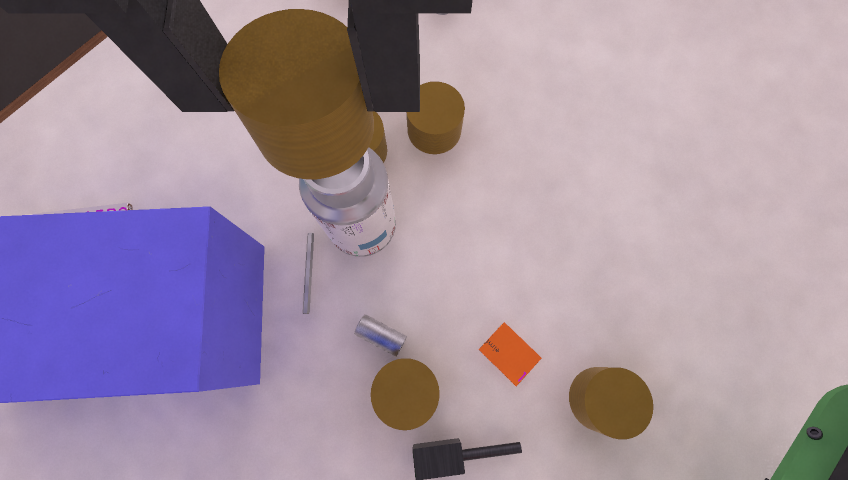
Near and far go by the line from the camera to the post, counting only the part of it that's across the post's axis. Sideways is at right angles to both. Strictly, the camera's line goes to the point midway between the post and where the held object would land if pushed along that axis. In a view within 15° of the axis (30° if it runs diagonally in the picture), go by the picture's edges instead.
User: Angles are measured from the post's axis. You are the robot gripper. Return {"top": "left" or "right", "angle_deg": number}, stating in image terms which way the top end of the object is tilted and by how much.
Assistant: {"top": "right", "angle_deg": 2}
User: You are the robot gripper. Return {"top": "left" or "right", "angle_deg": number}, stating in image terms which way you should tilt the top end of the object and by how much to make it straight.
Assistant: {"top": "left", "angle_deg": 2}
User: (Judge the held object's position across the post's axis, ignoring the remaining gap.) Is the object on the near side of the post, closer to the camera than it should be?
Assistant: Yes
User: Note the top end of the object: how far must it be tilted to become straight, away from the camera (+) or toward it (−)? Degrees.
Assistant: -5°
